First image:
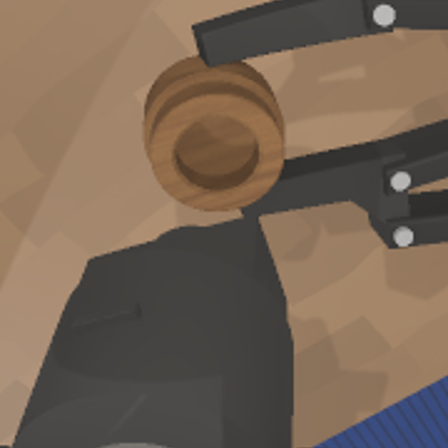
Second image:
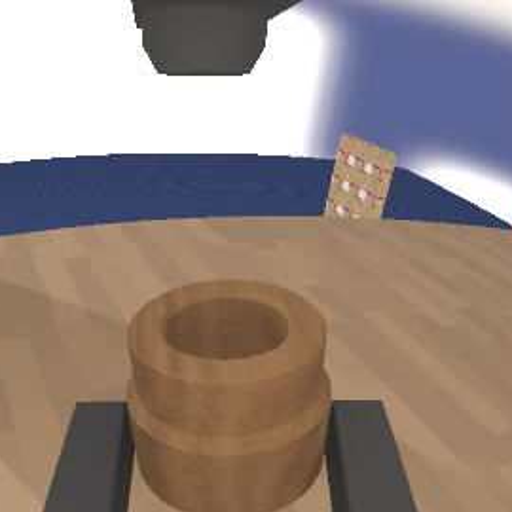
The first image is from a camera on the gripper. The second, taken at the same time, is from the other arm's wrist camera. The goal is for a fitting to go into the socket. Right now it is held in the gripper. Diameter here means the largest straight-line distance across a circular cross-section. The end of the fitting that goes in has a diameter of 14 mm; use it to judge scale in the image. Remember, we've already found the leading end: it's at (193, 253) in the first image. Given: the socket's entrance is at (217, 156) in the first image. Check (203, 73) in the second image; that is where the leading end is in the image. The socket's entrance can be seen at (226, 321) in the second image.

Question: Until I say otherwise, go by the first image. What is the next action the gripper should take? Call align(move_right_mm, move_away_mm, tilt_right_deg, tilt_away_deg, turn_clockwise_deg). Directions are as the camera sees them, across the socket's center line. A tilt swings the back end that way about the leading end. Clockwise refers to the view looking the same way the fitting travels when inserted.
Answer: align(6.1, -2.5, 8, 2, 0)
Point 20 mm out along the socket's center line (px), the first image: (225, 204)
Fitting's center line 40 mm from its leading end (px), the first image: (159, 432)
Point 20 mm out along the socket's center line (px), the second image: (221, 169)
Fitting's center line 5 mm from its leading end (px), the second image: (204, 33)
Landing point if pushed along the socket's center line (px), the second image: (213, 299)
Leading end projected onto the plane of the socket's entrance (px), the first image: (187, 170)
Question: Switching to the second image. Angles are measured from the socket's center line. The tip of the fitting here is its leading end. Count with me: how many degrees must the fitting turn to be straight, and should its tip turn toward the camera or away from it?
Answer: 7 degrees, away from the camera.
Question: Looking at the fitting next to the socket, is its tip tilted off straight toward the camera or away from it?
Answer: Its tip is tilted off toward the camera.
